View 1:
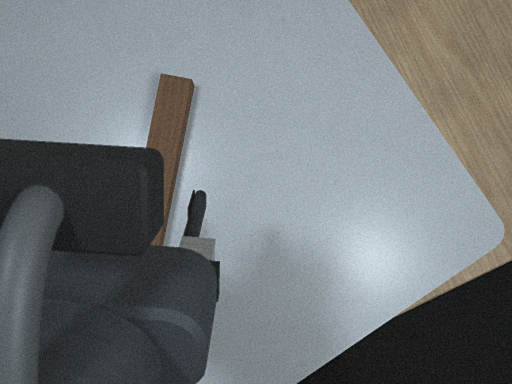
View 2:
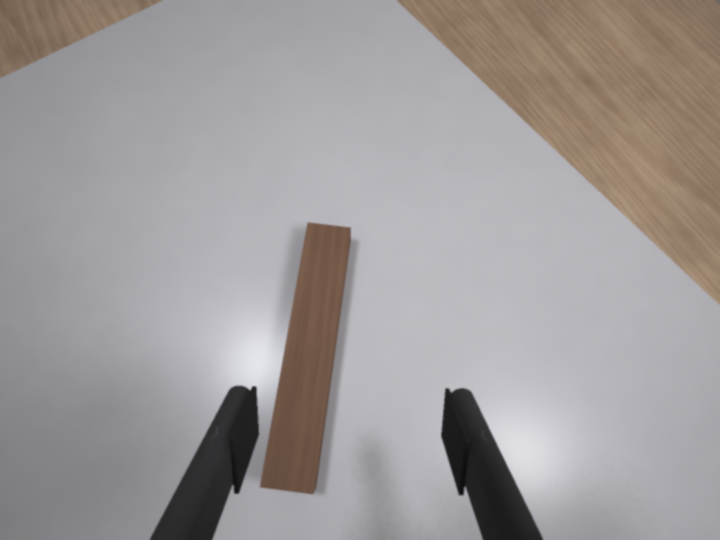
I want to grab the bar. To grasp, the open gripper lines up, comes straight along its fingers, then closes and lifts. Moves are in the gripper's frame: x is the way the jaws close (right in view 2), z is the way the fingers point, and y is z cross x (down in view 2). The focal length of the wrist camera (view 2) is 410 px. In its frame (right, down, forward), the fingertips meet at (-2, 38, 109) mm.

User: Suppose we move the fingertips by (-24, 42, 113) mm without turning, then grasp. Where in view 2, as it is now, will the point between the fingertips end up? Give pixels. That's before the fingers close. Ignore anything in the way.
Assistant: (308, 353)

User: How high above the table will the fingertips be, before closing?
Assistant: 20 mm

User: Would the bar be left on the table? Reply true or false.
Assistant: false

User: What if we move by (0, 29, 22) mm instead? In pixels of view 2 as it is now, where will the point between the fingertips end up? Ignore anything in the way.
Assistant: (350, 447)

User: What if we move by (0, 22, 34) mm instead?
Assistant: (350, 405)

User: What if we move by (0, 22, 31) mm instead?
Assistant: (350, 411)
